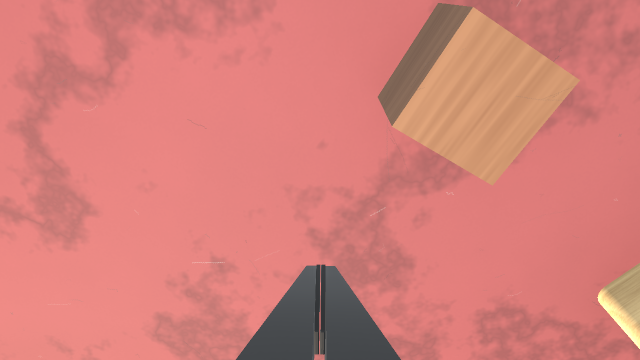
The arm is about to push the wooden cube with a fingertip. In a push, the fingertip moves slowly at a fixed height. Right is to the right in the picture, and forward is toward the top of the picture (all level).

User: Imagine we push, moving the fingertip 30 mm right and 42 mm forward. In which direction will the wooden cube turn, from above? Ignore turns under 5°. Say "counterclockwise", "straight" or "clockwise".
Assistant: straight

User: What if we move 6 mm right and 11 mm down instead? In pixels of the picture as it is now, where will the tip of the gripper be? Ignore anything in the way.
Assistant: (340, 253)

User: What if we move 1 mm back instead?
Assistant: (320, 276)

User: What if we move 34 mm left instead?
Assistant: (202, 273)

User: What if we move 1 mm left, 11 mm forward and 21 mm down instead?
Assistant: (317, 204)

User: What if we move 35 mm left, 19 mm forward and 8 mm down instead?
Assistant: (196, 202)

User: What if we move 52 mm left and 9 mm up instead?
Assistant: (125, 294)
